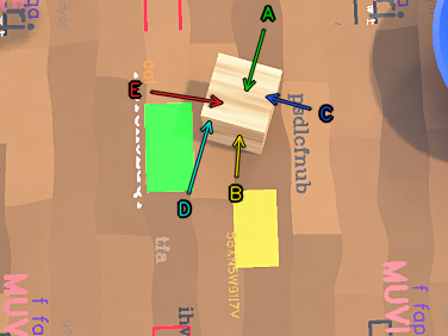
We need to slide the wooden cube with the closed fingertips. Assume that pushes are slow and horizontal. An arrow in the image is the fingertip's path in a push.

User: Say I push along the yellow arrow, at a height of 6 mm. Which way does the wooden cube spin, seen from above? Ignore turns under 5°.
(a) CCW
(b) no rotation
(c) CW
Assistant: b
